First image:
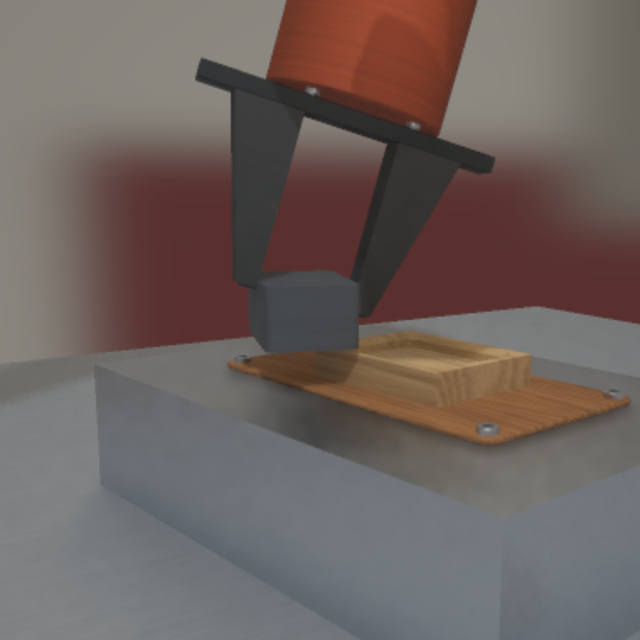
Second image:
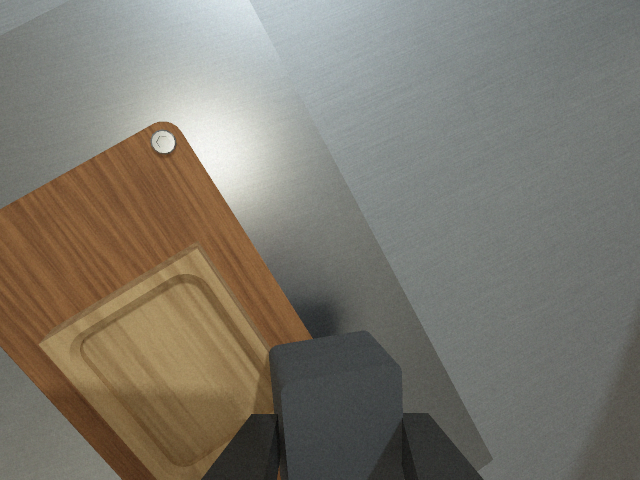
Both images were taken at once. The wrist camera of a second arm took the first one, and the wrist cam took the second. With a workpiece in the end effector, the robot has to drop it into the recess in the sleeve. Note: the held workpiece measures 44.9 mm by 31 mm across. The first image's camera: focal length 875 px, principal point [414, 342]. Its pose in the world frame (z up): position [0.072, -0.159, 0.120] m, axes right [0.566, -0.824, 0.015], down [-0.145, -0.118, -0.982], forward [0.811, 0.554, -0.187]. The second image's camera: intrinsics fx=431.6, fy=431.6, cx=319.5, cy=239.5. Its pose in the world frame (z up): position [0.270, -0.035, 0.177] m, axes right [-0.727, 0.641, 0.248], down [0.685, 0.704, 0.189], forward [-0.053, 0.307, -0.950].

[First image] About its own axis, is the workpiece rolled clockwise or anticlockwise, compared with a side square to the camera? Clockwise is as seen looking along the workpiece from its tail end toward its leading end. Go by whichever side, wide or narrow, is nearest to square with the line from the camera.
anticlockwise

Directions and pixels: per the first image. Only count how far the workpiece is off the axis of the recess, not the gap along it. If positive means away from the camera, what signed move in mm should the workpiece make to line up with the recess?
-5 mm

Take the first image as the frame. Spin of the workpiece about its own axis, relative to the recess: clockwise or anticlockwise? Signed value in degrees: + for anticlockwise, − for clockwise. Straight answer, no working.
-26
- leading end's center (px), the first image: [301, 339]
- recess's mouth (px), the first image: [421, 349]
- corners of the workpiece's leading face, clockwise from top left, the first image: [248, 329], [331, 326], [360, 349], [266, 353]
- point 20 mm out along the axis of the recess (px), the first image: [422, 291]
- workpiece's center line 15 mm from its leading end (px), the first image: [301, 296]
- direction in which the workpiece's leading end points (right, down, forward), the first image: [-0.02, 0.98, 0.19]
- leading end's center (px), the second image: [325, 406]
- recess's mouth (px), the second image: [185, 380]
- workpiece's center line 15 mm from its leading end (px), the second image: [340, 437]
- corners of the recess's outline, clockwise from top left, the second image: [68, 348], [191, 273], [285, 407], [179, 478]
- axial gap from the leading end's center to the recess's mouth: 2 mm
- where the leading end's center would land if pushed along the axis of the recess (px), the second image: [323, 402]
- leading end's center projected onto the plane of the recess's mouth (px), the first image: [301, 345]

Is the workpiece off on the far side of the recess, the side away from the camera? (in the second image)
Yes

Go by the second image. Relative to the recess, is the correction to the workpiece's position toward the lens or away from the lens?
Toward the lens
